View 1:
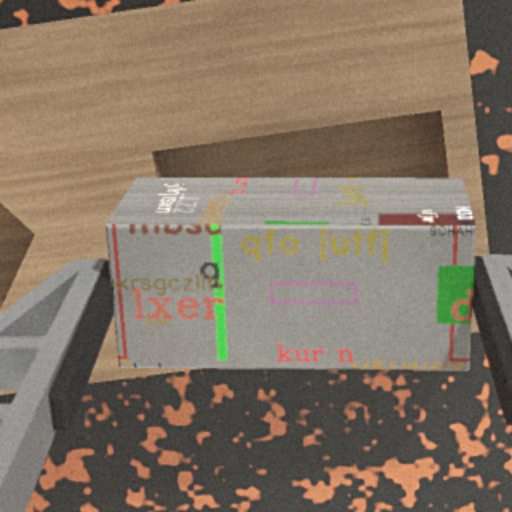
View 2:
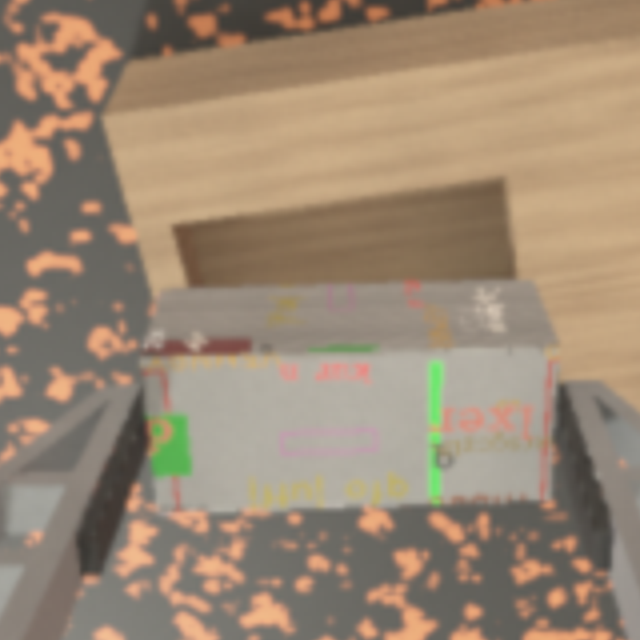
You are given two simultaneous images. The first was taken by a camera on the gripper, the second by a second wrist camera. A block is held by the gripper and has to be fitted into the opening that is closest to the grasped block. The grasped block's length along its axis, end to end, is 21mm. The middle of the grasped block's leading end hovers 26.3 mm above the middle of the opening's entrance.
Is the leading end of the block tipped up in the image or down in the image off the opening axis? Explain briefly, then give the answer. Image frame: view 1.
Leading end at (300, 243)
20 mm back along its center line: (291, 298)
If it were straight, that would be at (295, 284)
The difference has a component of 14.4 px down in the image
At about 7.38 px/mm, that's 14.4 / 7.38 = 2.0 mm
Its back end leans asin(2.0 / 20) = 6° that way, so its leading end points up in the image
Answer: Up

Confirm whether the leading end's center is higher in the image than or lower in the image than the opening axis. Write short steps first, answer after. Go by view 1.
Leading end at (300, 243), opening at (305, 196)
Gap along the axis ≈ 26.3 mm
Pushed straight in, it lands at (306, 202)
Its miss has a component of 5.9 px down in the image
Scale that way ≈ 5.75 px/mm
Offset = 5.9 / 5.75 = 1.0 mm
Answer: Lower

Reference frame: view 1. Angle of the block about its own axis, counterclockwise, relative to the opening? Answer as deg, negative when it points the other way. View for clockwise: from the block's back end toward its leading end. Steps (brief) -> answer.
Across its leading end, its midline runs from (142, 242) to (460, 244)
Matched to the opening, that would run from (145, 262) to (459, 223)
So it's rolled about 8° clockwise
Answer: -8

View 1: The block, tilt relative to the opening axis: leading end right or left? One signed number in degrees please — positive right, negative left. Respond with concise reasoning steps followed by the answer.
Leading end at (300, 243)
20 mm back along its center line: (291, 298)
If it were straight, that would be at (295, 284)
The difference has a component of 3.8 px left
At about 7.75 px/mm, that's 3.8 / 7.75 = 0.5 mm
Its back end leans asin(0.5 / 20) = 1° that way, so its leading end points right
Answer: 1

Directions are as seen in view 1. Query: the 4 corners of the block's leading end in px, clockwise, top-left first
(137, 176), (462, 177), (457, 307), (147, 305)

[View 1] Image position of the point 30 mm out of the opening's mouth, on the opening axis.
(298, 243)

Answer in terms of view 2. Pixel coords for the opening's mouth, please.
(350, 270)

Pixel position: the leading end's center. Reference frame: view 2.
(350, 356)

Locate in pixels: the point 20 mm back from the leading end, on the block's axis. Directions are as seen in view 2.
(354, 431)

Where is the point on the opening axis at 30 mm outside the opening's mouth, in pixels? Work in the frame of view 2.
(351, 377)

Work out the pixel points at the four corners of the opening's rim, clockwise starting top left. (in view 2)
(170, 224), (508, 175), (521, 313), (206, 357)

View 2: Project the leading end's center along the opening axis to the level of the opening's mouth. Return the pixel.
(350, 263)
